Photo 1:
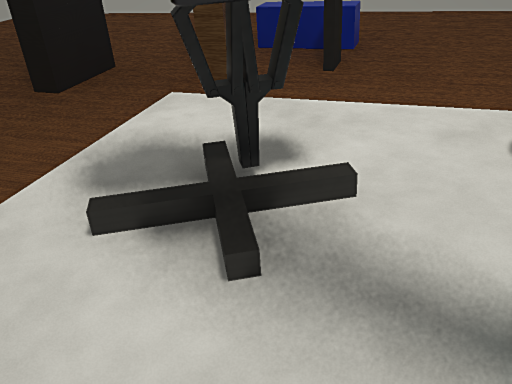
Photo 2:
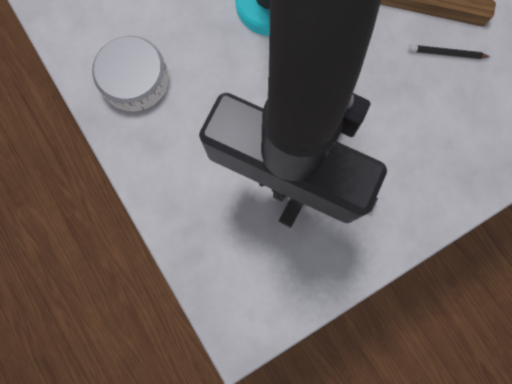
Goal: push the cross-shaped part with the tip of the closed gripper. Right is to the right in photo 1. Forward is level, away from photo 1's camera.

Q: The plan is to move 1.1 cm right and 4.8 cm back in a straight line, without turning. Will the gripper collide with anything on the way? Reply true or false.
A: true
